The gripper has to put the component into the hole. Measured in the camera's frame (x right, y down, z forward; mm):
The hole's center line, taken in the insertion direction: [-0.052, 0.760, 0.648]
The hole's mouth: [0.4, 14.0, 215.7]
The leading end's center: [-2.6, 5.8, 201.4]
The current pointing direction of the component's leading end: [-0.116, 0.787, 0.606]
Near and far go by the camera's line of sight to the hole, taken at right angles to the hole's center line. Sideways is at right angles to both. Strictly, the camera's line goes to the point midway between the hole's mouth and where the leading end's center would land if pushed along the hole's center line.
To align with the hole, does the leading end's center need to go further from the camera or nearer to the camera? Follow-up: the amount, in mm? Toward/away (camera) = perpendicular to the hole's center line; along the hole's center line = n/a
Further, 5.7 mm
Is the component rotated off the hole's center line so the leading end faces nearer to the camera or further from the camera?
Nearer
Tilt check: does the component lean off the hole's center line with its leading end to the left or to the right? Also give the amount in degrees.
Left, 3.5°
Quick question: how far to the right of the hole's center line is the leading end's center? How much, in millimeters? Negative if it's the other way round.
-3.6
